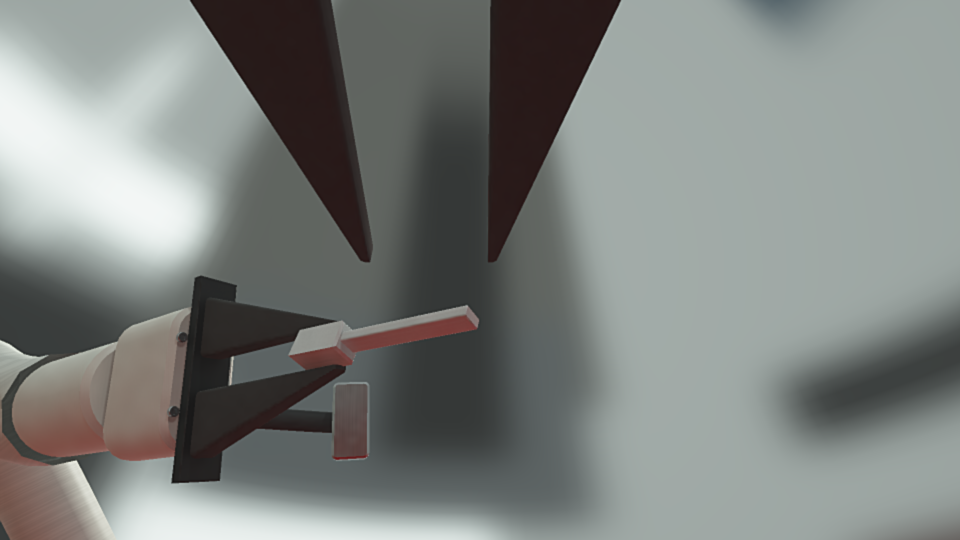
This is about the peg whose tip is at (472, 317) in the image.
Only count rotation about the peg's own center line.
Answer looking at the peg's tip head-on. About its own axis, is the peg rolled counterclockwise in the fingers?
no
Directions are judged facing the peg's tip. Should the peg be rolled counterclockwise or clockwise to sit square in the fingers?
counterclockwise
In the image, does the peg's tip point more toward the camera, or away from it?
toward
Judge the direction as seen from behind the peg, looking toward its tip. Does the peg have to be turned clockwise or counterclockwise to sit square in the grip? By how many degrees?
25° clockwise
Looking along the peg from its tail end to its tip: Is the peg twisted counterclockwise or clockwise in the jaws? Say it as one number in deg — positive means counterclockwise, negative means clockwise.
25
